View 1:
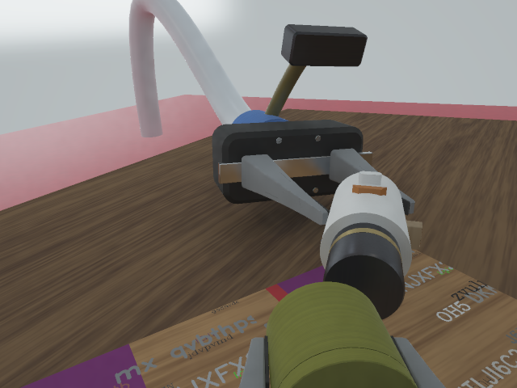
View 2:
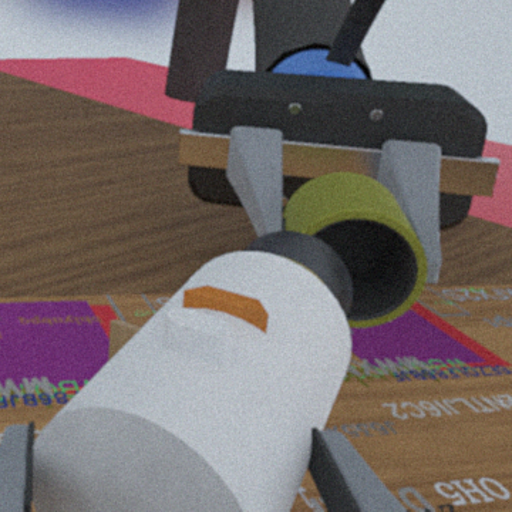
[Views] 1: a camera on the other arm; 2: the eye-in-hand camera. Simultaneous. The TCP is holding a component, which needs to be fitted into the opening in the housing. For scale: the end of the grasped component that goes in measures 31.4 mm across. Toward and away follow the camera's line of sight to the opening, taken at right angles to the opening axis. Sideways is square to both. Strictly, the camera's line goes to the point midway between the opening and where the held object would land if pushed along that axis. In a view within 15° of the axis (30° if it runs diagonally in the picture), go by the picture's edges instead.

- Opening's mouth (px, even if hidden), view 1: (322, 330)
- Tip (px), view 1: (362, 289)
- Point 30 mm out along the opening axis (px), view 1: (308, 283)
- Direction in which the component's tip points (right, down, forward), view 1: [-0.27, 0.31, -0.91]
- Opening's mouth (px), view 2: (355, 270)
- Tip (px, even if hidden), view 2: (293, 282)
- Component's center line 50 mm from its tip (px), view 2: (234, 369)
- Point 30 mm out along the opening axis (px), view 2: (372, 321)
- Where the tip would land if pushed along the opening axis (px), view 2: (289, 252)
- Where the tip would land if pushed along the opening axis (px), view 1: (379, 321)
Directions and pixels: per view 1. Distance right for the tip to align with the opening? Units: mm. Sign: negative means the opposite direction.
-19.1
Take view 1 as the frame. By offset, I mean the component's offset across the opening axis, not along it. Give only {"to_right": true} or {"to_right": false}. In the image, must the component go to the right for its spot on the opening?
{"to_right": false}
